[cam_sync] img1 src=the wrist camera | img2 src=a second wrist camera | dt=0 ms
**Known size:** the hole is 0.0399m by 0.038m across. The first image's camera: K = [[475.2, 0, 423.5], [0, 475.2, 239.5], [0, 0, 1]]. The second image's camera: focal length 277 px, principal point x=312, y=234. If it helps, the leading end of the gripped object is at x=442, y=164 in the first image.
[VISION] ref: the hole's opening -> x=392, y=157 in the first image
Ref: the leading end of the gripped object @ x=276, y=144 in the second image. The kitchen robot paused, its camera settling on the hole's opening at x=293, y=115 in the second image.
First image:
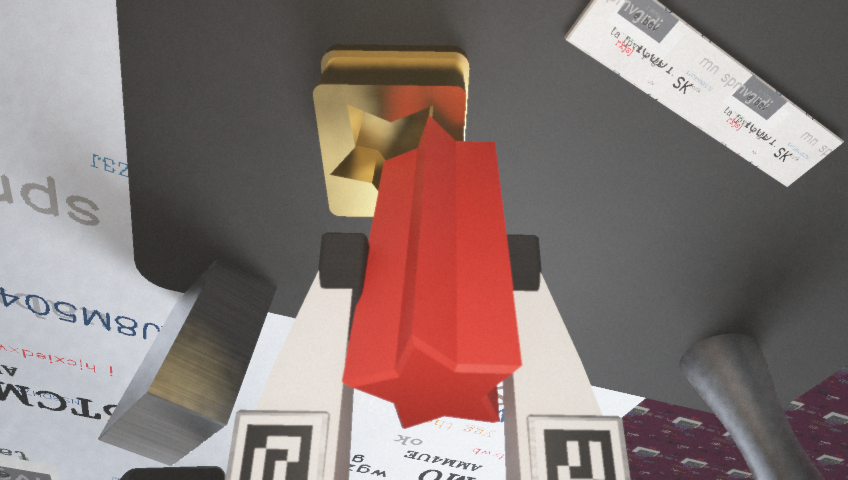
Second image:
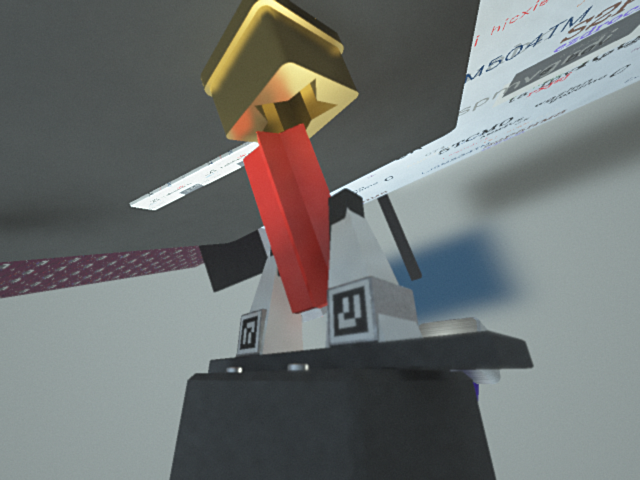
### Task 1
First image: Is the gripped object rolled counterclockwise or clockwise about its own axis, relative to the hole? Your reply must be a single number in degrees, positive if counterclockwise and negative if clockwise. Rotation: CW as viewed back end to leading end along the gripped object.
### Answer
-22

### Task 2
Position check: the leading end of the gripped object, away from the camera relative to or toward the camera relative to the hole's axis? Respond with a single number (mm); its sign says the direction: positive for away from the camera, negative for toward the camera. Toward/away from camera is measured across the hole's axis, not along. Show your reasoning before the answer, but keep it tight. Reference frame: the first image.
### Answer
The first image: leading end at x=442, y=164, hole at x=392, y=157
The second image: leading end at x=276, y=144, hole at x=293, y=115
Let g be the gap along the axis, d the offset away from the first image's camera, and s the offset to the right in the first image
s ≈ 15.2 mm
In the first image it looks -0.2 mm out along the axis: 0.5 g + 0.86 d - 0.09 s = -0.2
In the second image it looks 8.3 mm out along the axis: 0.86 g - 0.42 d + 0.27 s = 8.3
Solving: g = 4.3 mm, d = -1.2 mm
=> -1.2

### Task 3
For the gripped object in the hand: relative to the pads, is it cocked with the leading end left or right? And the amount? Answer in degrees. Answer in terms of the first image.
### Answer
Right, 2°

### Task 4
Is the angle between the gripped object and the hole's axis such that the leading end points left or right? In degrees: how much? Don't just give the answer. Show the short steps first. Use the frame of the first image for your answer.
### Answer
Leading end at x=442, y=164
50 mm back along its center line: x=438, y=291
If it were straight, that would be at x=444, y=282
The difference has a component of 5.4 px left
At about 4.57 px/mm, that's 5.4 / 4.57 = 1.2 mm
Its back end leans asin(1.2 / 50) = 1° that way, so its leading end points right
=> Right, 1°

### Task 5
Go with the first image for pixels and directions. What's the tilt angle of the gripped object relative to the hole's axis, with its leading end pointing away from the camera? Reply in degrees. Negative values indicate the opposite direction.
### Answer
-4

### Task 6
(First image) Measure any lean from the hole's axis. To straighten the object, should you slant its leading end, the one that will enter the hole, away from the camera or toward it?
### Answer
away
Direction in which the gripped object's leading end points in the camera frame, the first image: [0.05, -0.68, 0.73]
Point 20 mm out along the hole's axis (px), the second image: x=310, y=157
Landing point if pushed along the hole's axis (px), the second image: x=273, y=136
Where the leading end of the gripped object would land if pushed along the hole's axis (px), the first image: x=442, y=157
